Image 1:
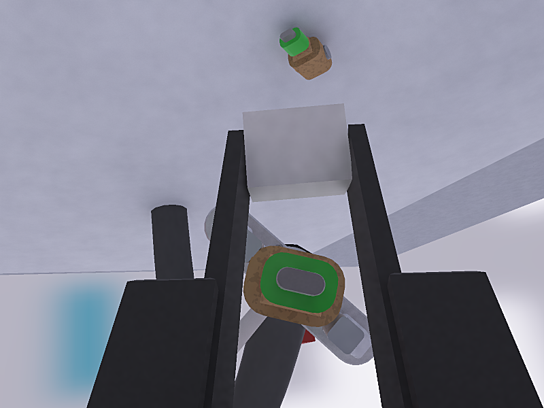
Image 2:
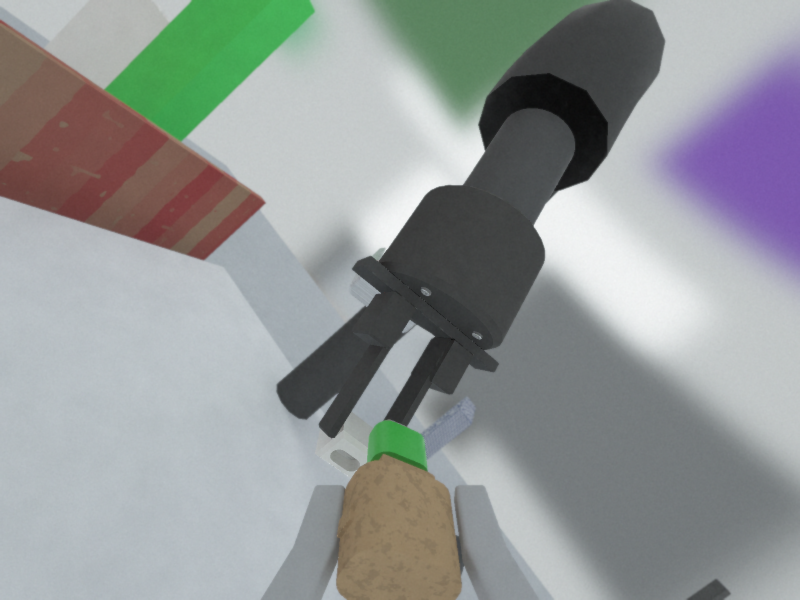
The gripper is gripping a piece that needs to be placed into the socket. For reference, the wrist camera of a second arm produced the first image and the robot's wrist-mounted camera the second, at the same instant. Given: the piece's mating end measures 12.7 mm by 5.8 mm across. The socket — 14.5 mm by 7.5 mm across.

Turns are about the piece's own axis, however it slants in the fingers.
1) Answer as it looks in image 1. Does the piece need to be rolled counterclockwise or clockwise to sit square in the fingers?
Clockwise
